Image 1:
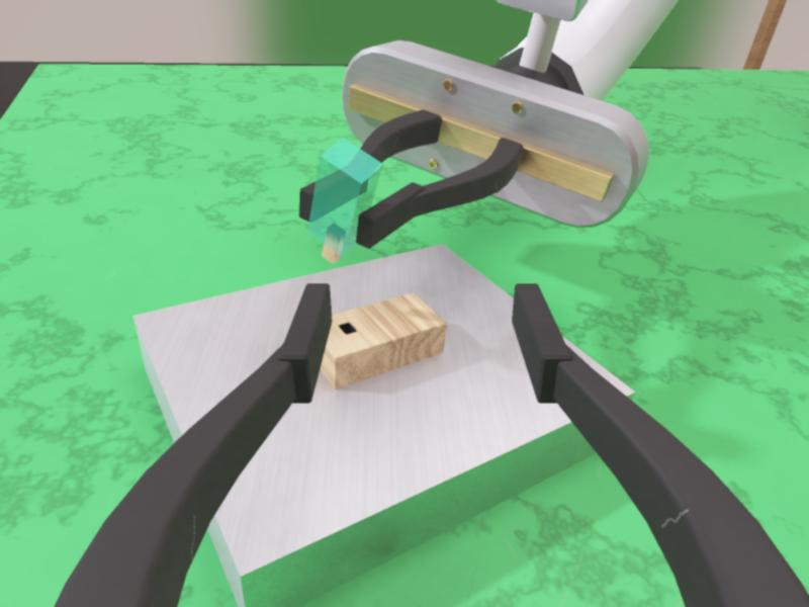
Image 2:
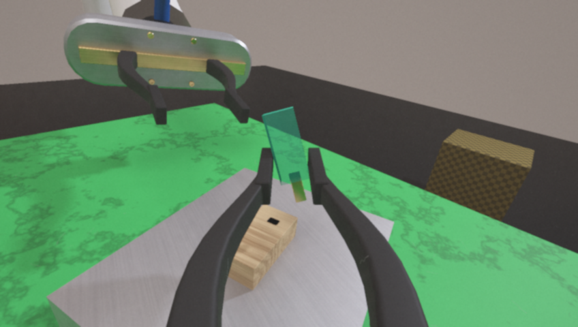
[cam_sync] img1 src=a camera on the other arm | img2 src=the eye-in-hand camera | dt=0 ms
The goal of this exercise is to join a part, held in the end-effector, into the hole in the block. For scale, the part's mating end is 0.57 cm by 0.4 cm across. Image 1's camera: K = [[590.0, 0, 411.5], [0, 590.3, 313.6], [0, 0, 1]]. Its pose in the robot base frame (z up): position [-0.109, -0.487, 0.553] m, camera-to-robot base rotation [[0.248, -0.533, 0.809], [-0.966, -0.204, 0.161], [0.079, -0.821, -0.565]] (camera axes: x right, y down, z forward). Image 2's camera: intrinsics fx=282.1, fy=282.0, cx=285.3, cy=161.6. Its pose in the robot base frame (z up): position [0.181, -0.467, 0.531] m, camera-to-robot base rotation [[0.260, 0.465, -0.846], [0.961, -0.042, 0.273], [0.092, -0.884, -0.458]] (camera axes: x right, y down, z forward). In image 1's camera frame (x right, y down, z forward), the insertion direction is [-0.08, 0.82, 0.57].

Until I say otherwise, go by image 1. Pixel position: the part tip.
(330, 256)

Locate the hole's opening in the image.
(347, 328)

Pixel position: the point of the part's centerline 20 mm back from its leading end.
(338, 220)

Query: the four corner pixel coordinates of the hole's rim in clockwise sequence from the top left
(337, 325), (349, 322), (357, 331), (345, 334)

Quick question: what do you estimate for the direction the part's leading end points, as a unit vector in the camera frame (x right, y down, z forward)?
[-0.24, 0.52, 0.82]

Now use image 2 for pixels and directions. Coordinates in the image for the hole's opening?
(273, 221)

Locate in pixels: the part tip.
(301, 200)

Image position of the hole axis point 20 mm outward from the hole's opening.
(275, 192)

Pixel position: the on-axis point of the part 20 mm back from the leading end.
(291, 164)

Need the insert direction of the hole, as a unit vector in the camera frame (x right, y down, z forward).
[-0.09, 0.88, 0.46]

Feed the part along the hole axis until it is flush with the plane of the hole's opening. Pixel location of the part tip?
(296, 232)

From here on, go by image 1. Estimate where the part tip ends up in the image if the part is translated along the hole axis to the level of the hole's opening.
(330, 306)

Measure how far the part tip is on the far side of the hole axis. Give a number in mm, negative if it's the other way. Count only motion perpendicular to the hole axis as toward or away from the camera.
14.2

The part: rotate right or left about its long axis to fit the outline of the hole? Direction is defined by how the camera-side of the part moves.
Left

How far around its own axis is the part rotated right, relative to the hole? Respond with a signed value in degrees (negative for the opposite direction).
29

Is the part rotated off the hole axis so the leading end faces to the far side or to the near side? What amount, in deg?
23° to the far side

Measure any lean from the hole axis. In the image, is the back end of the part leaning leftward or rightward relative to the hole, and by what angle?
Rightward, 8°

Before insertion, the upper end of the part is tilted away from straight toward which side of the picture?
Right

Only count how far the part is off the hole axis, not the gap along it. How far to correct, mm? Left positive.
-6.4 mm

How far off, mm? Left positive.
6.4 mm

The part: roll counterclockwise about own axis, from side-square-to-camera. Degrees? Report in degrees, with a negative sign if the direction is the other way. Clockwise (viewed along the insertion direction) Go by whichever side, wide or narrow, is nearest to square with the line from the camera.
-27

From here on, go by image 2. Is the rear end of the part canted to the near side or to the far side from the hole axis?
Far side

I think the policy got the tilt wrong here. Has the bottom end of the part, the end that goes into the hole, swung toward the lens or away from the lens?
toward

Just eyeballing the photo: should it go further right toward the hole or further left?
It should go further left.
